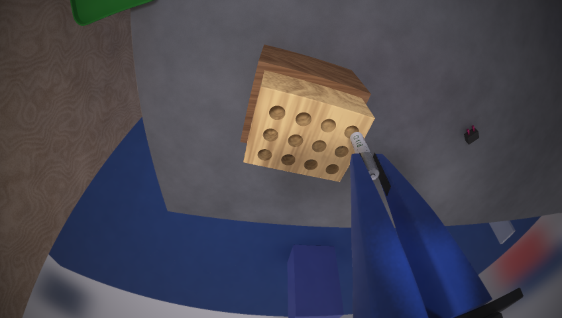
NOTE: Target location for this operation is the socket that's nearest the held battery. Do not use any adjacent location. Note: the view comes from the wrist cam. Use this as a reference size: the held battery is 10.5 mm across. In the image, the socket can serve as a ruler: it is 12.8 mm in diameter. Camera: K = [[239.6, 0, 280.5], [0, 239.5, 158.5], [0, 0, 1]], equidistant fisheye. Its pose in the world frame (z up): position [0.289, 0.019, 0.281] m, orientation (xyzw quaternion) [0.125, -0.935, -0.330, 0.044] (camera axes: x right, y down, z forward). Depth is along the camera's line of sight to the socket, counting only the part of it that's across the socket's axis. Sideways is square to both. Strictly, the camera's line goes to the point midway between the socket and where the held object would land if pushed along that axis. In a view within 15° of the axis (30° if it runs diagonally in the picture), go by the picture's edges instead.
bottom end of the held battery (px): x=356, y=137
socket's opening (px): x=351, y=132
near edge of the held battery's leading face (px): x=354, y=132
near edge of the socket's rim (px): x=349, y=126
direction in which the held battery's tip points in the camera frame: [0.00, -0.63, 0.78]
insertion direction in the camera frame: [0.00, -0.63, 0.78]
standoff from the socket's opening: 13.7 mm
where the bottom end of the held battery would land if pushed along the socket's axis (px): x=352, y=128

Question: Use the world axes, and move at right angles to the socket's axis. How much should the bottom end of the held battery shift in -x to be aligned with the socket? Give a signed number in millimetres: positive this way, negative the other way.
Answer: 1.3

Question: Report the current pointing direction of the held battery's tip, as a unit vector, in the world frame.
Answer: [0.00, 0.00, -1.00]

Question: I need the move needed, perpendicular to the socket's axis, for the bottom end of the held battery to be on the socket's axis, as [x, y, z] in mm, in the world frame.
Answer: [-1.3, 3.8, 0.0]

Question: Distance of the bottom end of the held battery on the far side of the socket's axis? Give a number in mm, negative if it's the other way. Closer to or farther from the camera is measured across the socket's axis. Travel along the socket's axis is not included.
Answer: -3.6

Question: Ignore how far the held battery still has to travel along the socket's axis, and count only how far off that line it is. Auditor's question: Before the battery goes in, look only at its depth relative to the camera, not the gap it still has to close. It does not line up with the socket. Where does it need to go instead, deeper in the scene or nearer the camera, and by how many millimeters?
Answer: Deeper in the scene, 3.6 mm

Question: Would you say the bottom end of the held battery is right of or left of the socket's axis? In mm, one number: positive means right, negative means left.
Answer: 1.8
